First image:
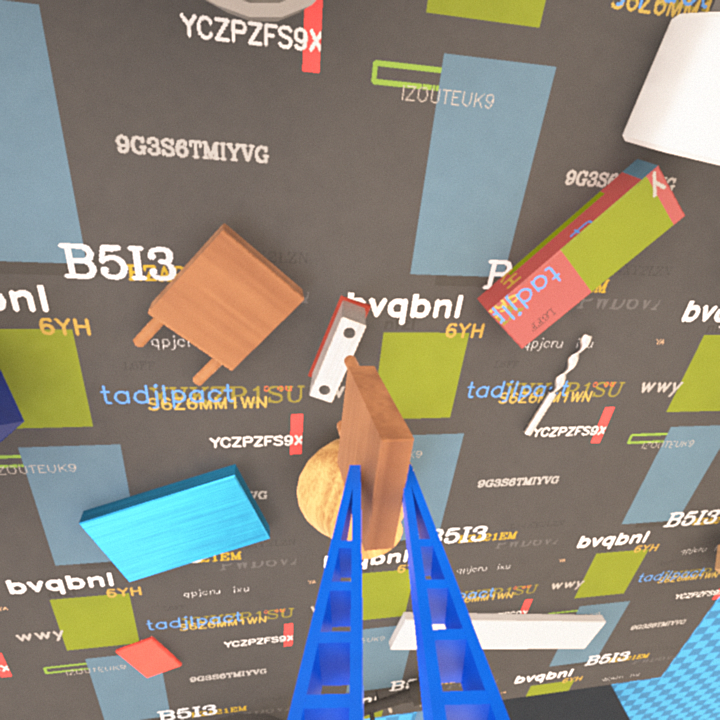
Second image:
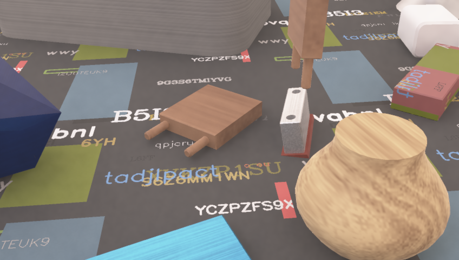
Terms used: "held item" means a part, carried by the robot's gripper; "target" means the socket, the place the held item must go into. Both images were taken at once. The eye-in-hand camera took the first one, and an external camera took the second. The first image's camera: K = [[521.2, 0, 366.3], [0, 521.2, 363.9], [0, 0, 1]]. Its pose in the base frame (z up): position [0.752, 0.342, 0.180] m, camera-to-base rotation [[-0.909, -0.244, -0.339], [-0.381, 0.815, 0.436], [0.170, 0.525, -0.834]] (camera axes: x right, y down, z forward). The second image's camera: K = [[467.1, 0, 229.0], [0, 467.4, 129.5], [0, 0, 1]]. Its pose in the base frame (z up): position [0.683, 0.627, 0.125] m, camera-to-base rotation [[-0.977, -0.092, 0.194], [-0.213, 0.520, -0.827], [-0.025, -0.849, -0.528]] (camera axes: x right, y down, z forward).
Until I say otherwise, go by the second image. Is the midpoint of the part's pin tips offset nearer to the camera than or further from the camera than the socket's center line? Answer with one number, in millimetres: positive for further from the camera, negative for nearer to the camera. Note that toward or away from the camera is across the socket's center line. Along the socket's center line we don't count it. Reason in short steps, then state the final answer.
The second image: tip at (300, 77), socket at (293, 103)
The first image: tip at (345, 392), socket at (336, 362)
Let g be the gap along the axis, d the offset away from the second image's camera, and s the offset to the right in the second image
s ≈ 4.5 mm
In the second image it looks 11.4 mm out along the axis: 0.89 g + 0.46 d - 0.01 s = 11.4
In the first image it looks 10.4 mm out along the axis: 0.48 g - 0.87 d + 0.13 s = 10.4
Solving: g = 14.5 mm, d = -3.3 mm
Answer: -3.3
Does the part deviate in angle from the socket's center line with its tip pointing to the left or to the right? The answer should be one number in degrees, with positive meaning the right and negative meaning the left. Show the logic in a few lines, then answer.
Tip at (300, 77)
30 mm back along its center line: (306, 11)
If it were straight, that would be at (292, 13)
The difference has a component of 15.0 px to the right
At about 2.39 px/mm, that's 15.0 / 2.39 = 6.3 mm
Its back end leans asin(6.3 / 30) = 12° that way, so its tip points to the left
Answer: -12
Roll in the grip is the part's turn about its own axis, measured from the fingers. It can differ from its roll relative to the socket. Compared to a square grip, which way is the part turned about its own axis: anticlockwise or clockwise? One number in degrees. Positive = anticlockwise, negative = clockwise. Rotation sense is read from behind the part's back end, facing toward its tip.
-8
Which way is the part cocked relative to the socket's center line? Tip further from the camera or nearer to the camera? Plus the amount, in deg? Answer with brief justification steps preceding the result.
If it were straight, the part would be seen about 66° from end-on
It's seen about 70° from end-on
Its back end leans 70 - 66 = 4° further from the camera, so its tip points nearer to the camera
Answer: nearer, 4 degrees
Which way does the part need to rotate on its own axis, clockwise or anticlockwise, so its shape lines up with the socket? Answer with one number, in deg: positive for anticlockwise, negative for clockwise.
-15
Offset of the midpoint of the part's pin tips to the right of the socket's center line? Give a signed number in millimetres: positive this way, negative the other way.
4.5
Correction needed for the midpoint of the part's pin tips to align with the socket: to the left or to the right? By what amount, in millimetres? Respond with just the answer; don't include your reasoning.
left, 4.5 mm
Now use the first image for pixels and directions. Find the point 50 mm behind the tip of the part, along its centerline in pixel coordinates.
(383, 486)
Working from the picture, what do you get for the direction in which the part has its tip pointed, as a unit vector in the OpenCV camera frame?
[-0.24, -0.45, 0.86]
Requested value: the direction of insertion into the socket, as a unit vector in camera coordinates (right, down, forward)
[-0.02, -0.48, 0.88]
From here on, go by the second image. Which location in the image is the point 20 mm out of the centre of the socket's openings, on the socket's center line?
(288, 65)
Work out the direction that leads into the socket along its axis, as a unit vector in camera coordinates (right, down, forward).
[0.19, 0.85, 0.49]
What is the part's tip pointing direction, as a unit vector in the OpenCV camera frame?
[-0.03, 0.89, 0.45]
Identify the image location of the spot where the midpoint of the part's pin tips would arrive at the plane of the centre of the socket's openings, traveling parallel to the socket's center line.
(303, 105)
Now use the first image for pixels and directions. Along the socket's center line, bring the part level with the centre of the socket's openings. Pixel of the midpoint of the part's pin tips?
(346, 372)
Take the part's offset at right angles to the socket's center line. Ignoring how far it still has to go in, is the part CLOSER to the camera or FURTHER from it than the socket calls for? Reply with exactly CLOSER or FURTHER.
FURTHER
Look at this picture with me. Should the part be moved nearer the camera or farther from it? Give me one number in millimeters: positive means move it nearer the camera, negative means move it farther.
+4.0 mm
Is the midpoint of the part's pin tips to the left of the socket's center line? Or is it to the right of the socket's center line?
right
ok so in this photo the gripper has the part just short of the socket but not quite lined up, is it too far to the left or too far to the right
too far to the right
